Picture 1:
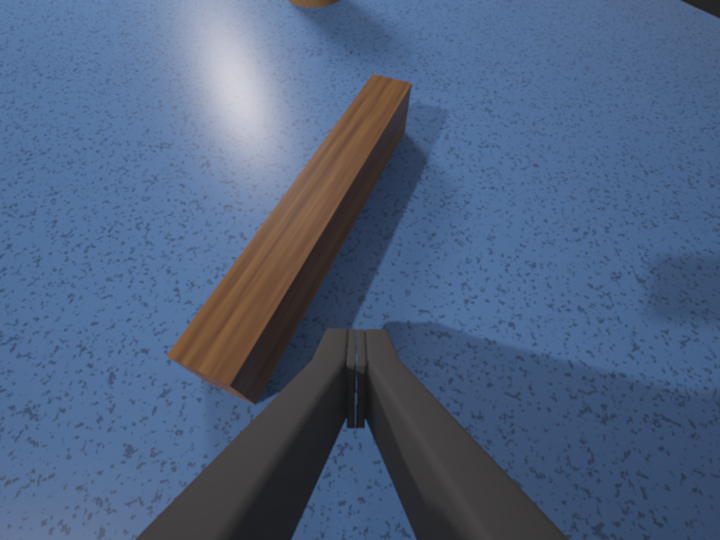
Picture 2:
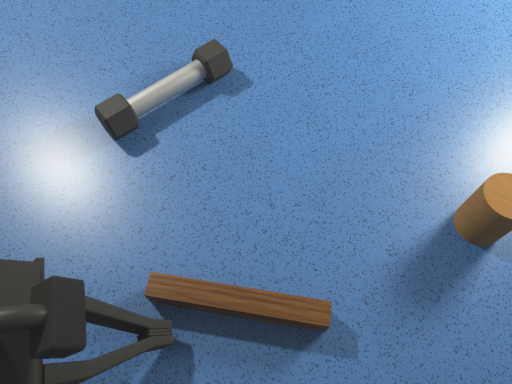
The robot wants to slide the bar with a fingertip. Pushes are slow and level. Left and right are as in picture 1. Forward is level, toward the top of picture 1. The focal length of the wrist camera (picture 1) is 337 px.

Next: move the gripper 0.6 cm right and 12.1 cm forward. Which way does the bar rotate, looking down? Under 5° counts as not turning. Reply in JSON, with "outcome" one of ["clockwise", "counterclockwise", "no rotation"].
{"outcome": "counterclockwise"}

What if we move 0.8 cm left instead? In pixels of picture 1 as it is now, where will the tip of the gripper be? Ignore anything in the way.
(331, 355)
